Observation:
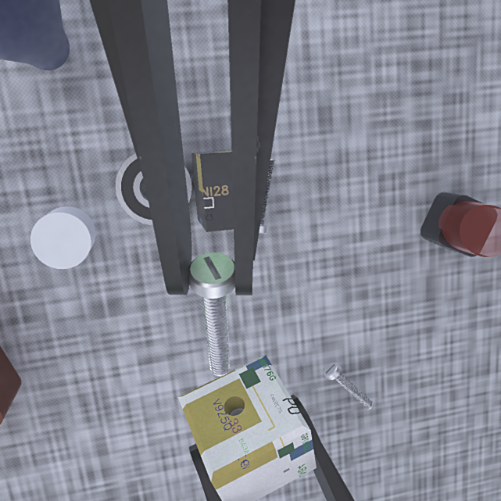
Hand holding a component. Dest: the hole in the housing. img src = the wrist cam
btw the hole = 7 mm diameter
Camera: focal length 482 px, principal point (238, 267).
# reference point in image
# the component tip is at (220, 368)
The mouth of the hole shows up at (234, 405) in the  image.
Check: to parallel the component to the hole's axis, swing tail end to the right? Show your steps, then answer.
Tip at (220, 368)
30 mm back along its center line: (214, 302)
If it were straight, that would be at (195, 304)
The difference has a component of 18.5 px to the right
At about 4.01 px/mm, that's 18.5 / 4.01 = 4.6 mm
Its tail end leans asin(4.6 / 30) = 9° that way, so its tip points to the left
=> No

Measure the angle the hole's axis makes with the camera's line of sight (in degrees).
30

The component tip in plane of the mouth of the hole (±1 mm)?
No

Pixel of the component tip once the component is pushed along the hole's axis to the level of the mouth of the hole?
(234, 405)
